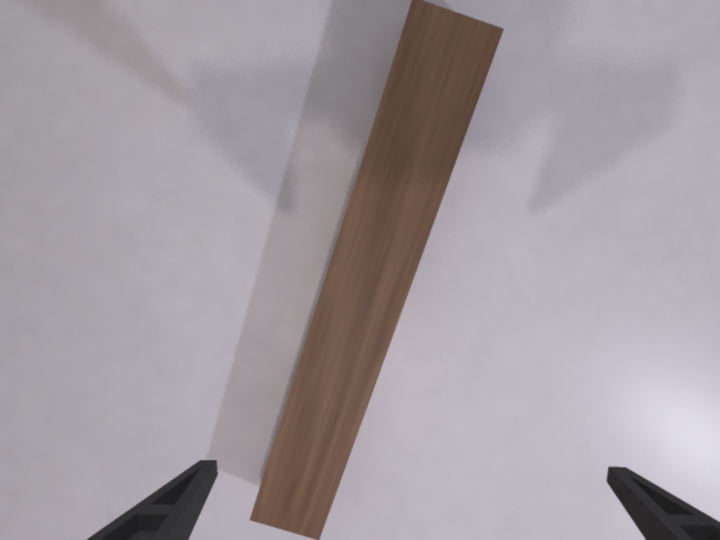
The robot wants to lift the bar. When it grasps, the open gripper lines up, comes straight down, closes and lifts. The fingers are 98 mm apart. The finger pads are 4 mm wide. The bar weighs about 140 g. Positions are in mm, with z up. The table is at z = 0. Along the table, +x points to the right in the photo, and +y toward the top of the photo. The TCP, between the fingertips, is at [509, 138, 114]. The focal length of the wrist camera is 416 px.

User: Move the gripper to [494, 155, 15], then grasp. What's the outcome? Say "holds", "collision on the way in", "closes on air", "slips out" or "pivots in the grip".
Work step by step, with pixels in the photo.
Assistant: Open fingertips: [258, 296] and [464, 297]
Their height above the table: 15 mm
Way in: clear.
The fingers overlap it by 9 mm from their tips.
Width at the pads: 41 mm
Once gripped, the pads press on it about 20° from head-on.
Weight: about 140 g
Center of mass: [359, 300], 3 mm horizontally from the middle of where it's gripped
The pads can hold that.
Answer: holds

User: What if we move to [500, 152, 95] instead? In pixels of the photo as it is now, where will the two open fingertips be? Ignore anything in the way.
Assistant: [204, 383] and [544, 387]

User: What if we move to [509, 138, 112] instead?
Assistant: [219, 463] and [603, 469]

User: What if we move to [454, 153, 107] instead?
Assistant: [17, 398] and [384, 403]
